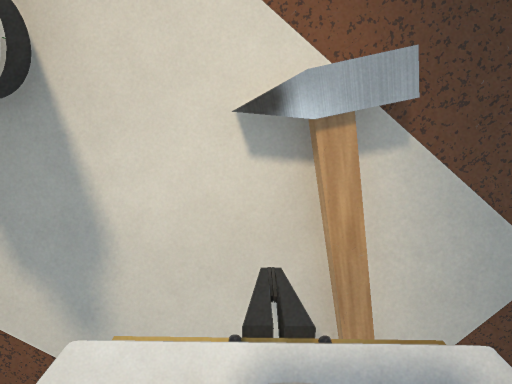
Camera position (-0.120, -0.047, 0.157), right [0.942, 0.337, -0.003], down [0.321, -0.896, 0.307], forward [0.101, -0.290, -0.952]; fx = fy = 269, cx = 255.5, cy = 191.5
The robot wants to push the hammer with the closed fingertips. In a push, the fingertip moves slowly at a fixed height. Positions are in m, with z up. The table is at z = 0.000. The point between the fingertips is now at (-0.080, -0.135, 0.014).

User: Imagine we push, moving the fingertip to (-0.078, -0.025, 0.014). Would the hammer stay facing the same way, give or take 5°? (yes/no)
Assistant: no

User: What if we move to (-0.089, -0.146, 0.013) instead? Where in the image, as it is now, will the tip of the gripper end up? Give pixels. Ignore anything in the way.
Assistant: (250, 280)

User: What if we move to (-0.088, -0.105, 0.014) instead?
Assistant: (276, 223)
